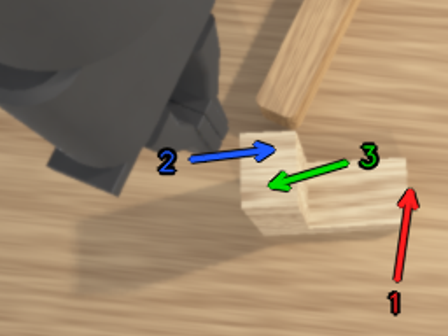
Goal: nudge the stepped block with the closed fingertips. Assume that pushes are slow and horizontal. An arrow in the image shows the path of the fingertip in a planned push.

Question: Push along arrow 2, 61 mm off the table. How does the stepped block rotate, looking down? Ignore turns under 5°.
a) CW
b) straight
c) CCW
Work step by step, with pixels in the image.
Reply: The push goes from (192, 159) to (271, 149).
In the image, it goes mostly right.
The center of mass is at (304, 190). Projected to the push's height, it's at (297, 175).
The push's line passes above the center of mass.
Pushing right, above the center of mass, turns it clockwise.
Answer: a
